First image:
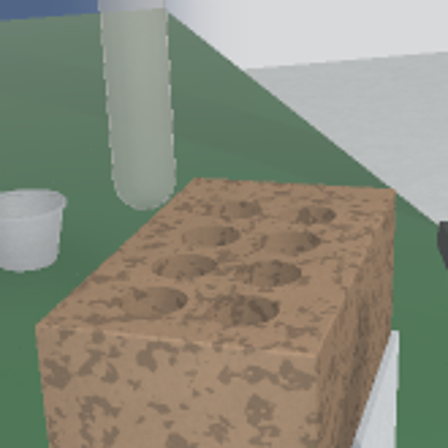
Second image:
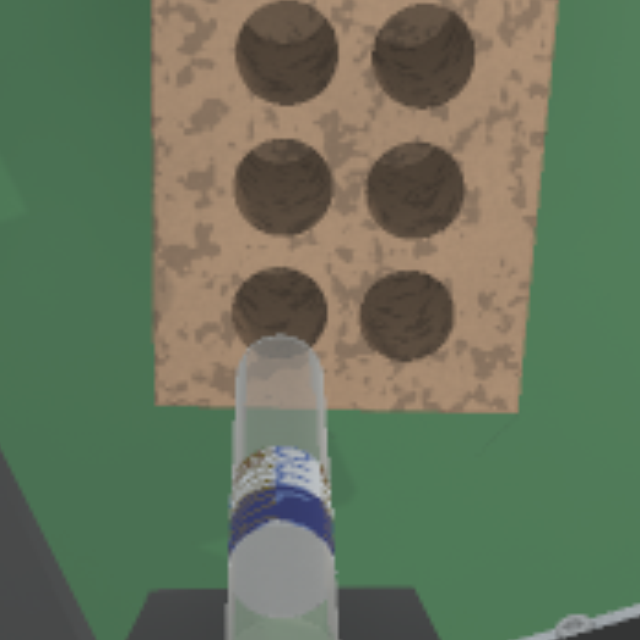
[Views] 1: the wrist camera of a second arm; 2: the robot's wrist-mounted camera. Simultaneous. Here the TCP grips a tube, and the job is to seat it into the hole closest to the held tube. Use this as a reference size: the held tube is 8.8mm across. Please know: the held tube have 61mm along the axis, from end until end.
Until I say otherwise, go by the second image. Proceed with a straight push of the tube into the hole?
Yes. It's lined up and straight, so guide it straight in.
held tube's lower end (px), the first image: (146, 207)
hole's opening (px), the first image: (152, 301)
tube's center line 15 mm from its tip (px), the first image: (139, 103)
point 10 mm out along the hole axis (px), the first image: (148, 237)
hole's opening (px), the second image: (279, 313)
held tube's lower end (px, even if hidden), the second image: (279, 363)
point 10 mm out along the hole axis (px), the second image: (280, 347)
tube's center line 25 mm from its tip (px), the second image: (280, 465)
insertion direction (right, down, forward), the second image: [0.00, -0.52, 0.85]
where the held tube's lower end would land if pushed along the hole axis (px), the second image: (279, 313)
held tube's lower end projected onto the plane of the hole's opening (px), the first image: (152, 300)

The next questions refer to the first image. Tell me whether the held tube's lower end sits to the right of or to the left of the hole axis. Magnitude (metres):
0.0000 m
